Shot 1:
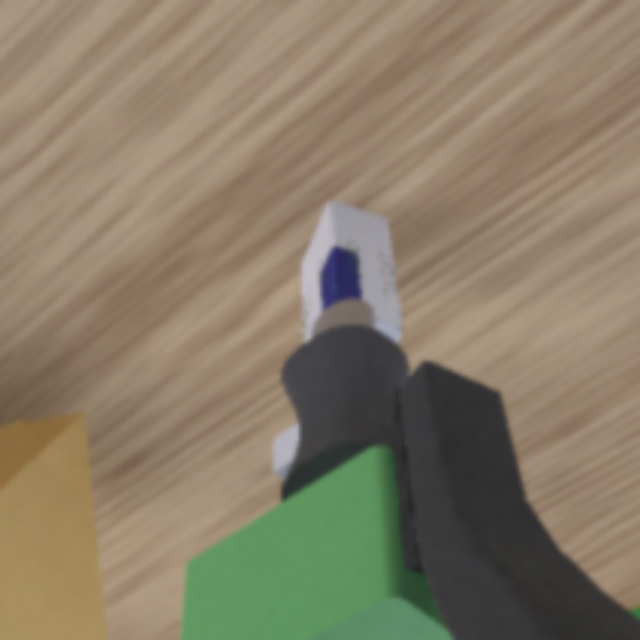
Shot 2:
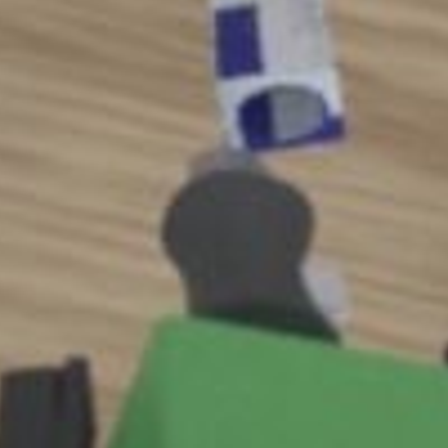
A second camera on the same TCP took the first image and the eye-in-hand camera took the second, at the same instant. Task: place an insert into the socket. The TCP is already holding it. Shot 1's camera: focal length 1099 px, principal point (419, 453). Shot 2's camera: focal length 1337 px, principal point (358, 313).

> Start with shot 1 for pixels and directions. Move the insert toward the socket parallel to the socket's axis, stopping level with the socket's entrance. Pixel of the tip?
(341, 309)
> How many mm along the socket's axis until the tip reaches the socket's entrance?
3.0 mm
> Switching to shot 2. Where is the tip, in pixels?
(230, 170)
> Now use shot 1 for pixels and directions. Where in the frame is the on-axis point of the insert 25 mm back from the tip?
(349, 449)
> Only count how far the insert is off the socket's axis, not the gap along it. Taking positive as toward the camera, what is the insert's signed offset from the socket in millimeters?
+8.2 mm
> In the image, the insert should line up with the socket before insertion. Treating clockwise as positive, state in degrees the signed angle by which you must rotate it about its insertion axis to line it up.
-28°
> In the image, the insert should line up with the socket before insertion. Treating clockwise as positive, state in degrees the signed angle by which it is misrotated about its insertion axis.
+28°
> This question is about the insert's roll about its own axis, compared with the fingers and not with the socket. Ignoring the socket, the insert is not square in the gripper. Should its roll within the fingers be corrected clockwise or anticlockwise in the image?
Anticlockwise
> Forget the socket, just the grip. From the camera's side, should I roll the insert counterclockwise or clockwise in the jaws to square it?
counterclockwise
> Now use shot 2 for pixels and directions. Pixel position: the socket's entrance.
(282, 113)
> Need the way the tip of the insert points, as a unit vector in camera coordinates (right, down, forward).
[-0.15, -0.66, 0.74]
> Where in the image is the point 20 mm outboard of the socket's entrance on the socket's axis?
(296, 222)
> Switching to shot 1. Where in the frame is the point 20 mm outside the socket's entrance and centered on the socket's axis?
(361, 447)
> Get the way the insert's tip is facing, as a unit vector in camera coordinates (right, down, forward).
[-0.08, -0.71, 0.70]
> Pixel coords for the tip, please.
(342, 322)
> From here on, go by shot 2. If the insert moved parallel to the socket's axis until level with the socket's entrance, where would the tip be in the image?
(228, 155)
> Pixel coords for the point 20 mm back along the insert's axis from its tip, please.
(246, 282)
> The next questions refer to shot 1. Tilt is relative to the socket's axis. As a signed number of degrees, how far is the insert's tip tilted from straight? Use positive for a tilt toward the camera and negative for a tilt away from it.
+2°
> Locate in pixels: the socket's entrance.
(353, 354)
